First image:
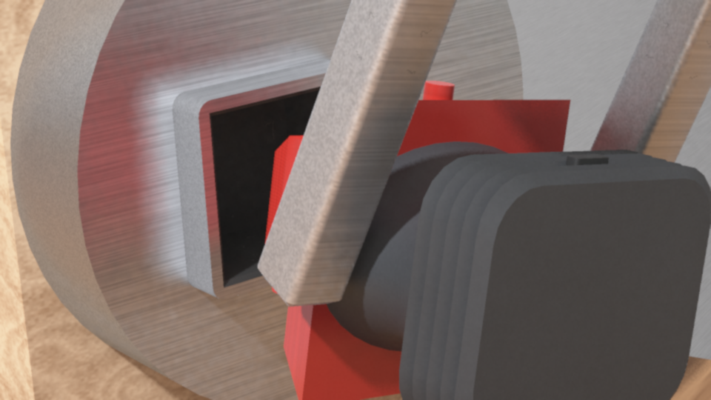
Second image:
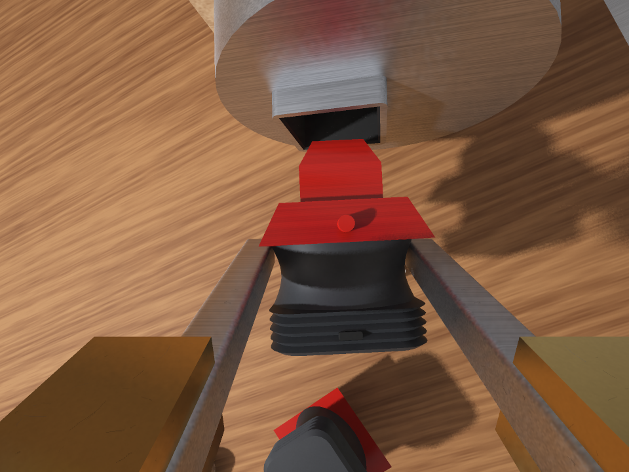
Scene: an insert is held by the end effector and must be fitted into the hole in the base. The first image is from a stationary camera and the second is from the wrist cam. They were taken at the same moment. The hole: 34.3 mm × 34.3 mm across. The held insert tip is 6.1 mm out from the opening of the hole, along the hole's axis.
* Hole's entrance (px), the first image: [290, 181]
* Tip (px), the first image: [308, 198]
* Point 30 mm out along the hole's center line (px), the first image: [383, 213]
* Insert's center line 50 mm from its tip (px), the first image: [480, 262]
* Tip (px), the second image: [336, 148]
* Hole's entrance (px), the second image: [335, 131]
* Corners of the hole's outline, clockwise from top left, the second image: [282, 118], [377, 108], [378, 142], [305, 149]
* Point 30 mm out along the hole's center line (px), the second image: [337, 204]
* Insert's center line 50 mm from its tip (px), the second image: [342, 267]
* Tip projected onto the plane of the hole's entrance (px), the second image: [335, 133]
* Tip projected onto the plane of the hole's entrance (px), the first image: [291, 191]
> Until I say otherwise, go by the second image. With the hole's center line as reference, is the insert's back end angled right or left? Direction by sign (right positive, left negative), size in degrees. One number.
1
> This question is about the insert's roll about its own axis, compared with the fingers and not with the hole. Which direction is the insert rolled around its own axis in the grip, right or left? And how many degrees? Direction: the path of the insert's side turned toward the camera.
0 degrees
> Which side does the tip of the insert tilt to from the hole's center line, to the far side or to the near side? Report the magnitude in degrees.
Near side, 1 degree
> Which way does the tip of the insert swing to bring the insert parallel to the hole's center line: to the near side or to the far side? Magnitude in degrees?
Far side, 1 degree
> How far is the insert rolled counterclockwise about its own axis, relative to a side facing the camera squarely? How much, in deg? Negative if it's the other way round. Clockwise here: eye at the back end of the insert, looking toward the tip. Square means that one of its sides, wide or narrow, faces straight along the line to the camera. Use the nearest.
-4
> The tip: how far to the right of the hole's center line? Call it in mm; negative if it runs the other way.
0.2
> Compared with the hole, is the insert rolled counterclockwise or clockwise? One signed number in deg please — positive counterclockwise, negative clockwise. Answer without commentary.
-12
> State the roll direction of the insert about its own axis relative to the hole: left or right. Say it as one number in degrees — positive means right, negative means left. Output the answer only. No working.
12
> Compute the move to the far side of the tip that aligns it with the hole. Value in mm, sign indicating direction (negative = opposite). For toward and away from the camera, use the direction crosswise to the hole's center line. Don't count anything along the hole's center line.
-2.2
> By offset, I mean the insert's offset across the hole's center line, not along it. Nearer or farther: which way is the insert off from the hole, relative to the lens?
Farther
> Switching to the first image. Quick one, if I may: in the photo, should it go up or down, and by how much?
Up, 2.0 mm
